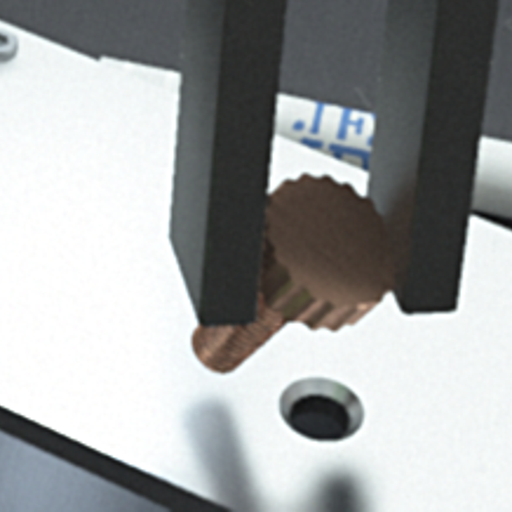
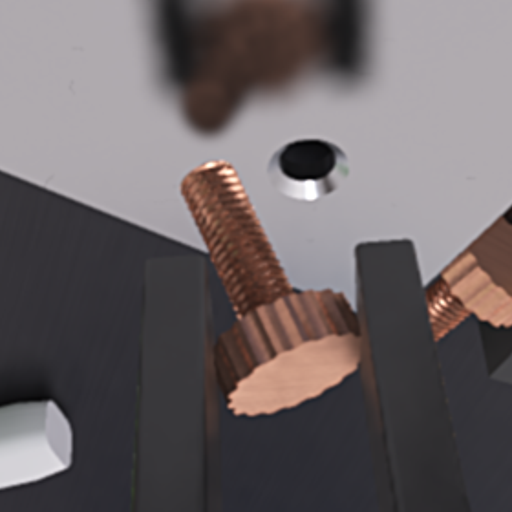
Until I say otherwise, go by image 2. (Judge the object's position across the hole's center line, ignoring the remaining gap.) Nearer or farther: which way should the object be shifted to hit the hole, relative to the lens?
Farther
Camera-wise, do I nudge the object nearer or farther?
farther
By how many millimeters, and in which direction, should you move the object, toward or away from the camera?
6 mm away from the camera
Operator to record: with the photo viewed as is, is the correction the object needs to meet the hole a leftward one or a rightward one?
Rightward
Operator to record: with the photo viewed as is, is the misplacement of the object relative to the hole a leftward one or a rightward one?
Leftward
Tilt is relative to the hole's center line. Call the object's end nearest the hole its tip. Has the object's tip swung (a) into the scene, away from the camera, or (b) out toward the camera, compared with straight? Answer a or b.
b
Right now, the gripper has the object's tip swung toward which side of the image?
Left
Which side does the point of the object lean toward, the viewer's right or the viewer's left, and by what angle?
The viewer's left, 19.5°
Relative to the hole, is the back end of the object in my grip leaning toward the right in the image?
Yes
